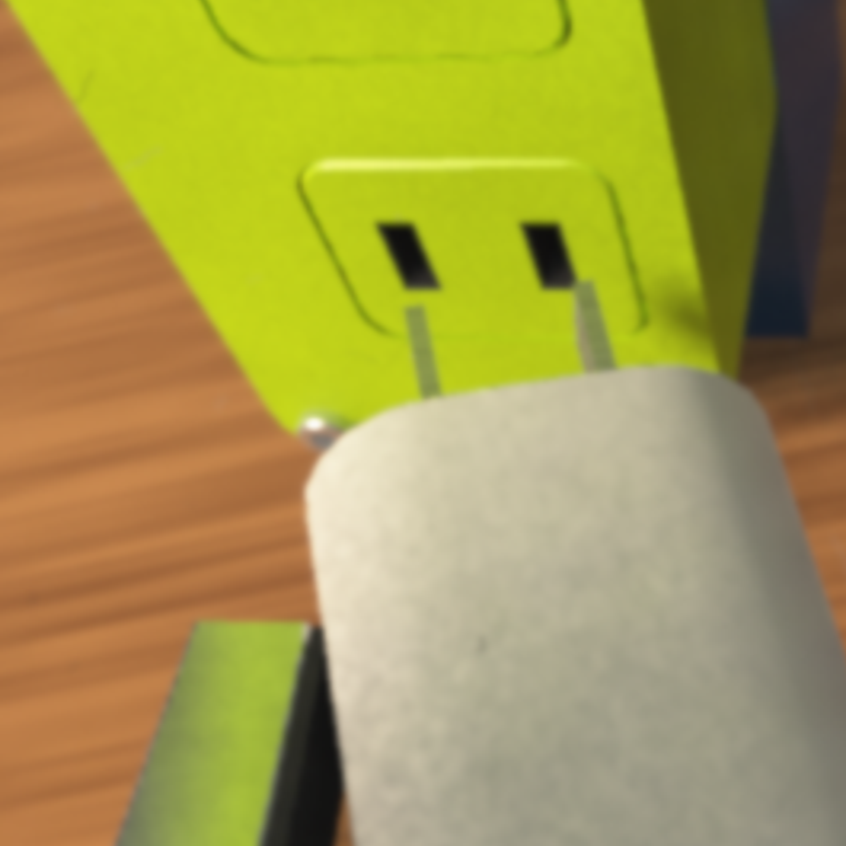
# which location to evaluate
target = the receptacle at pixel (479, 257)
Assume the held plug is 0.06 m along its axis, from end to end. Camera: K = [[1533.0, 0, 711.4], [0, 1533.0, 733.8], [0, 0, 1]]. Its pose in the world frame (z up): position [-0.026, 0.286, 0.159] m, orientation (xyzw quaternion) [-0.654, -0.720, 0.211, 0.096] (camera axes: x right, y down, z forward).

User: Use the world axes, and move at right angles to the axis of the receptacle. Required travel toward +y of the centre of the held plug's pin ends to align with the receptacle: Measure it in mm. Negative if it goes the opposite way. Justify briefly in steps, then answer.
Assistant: Move to the right ≈ -2.9 mm, along [0.00, 0.91, -0.41]
Move further from the camera ≈ 10.6 mm, along [0.00, -0.41, -0.91]
y: -2.9 × 0.91 + 10.6 × -0.41 = -7.0 mm
Answer: -7.0

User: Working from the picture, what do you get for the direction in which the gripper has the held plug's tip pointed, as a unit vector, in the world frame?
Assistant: [-0.93, -0.36, -0.01]

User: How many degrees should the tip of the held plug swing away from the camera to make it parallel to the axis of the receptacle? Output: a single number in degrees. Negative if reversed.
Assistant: -10

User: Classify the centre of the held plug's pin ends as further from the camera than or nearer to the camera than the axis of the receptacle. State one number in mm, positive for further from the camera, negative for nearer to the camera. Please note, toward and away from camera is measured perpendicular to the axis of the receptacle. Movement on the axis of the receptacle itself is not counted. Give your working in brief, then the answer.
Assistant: Tip at (501, 320), receptacle at (479, 257)
Gap along the axis ≈ 14.0 mm
Pushed straight in, it lands at (533, 182)
Its miss has a component of 87.2 px nearer to the camera
Scale that way ≈ 8.24 px/mm
Offset = 87.2 / 8.24 = 10.6 mm
Answer: -10.6

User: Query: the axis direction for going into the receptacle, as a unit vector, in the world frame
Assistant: [-1.00, 0.00, 0.00]

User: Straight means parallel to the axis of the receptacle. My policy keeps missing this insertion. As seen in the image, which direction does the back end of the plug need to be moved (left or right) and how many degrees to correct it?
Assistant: Left, 19 degrees

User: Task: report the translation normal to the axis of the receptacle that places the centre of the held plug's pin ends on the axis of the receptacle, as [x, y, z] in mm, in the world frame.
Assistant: [0.0, -6.9, -8.5]

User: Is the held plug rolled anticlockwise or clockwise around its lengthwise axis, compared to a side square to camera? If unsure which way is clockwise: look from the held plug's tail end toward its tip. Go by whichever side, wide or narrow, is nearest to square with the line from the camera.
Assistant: Clockwise

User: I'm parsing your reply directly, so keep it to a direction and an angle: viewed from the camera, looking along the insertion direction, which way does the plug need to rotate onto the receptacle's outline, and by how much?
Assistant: counterclockwise 10°

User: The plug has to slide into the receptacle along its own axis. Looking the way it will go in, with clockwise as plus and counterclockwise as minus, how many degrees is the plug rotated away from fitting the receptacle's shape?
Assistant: +10°

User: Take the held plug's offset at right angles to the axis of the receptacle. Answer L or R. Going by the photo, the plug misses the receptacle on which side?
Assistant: R

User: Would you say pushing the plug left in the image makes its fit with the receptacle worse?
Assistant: No

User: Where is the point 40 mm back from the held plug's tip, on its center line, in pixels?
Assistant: (607, 774)

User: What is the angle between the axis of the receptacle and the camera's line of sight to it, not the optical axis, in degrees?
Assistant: 50°

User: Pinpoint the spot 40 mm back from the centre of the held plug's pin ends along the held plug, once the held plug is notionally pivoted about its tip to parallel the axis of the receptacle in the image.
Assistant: (390, 802)
